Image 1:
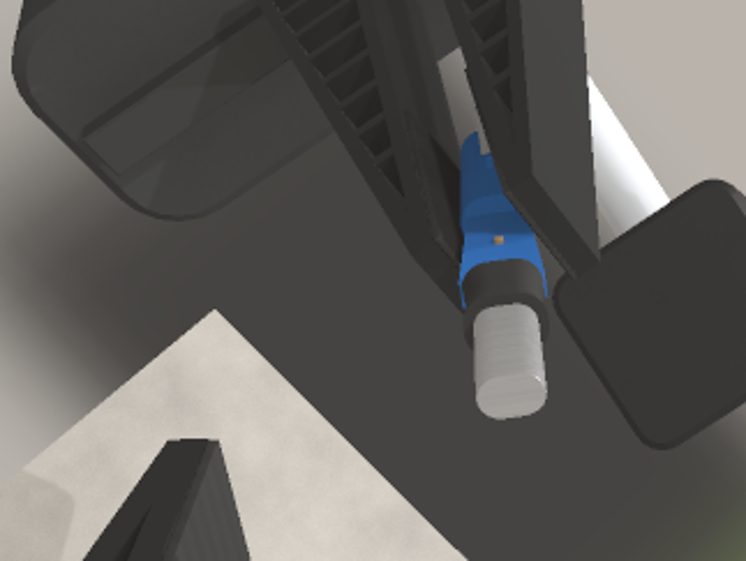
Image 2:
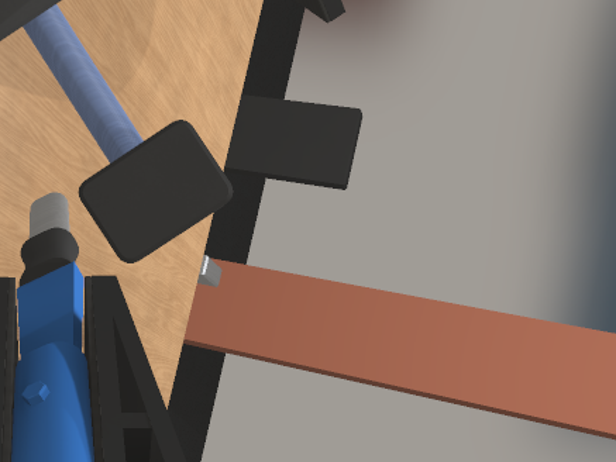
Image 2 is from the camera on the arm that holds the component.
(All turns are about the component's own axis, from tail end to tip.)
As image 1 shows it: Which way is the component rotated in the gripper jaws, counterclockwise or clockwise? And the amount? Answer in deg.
27° clockwise
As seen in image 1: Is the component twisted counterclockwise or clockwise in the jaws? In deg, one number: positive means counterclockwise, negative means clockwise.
-27
